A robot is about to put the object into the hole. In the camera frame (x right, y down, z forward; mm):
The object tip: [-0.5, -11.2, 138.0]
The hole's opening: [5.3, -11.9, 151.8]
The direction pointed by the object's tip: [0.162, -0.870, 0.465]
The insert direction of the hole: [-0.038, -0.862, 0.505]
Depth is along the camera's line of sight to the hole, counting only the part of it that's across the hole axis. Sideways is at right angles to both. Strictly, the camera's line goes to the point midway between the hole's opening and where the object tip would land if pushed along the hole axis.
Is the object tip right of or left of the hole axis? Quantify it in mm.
Left, 6 mm

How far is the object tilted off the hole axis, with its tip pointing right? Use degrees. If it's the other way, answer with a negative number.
12

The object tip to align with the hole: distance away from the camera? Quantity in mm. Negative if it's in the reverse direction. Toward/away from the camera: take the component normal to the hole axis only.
12

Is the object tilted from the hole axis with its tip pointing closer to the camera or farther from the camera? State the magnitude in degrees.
Closer, 2°
